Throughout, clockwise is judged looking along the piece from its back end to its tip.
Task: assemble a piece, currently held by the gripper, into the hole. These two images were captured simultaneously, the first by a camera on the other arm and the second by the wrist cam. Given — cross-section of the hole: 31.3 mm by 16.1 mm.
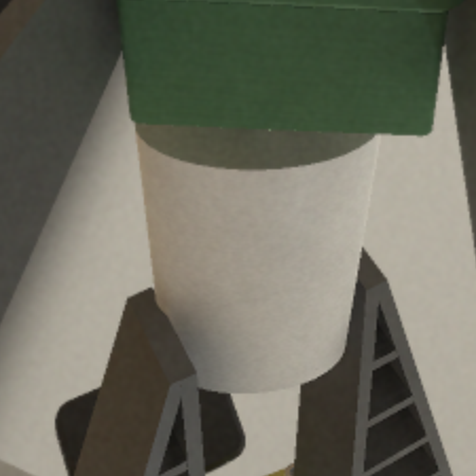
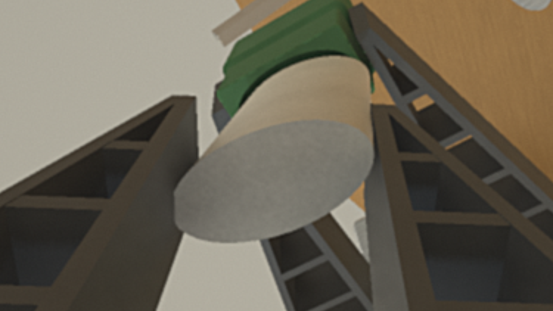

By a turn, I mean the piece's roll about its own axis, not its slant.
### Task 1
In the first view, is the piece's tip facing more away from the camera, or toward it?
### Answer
toward
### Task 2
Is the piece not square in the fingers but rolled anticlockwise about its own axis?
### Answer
yes
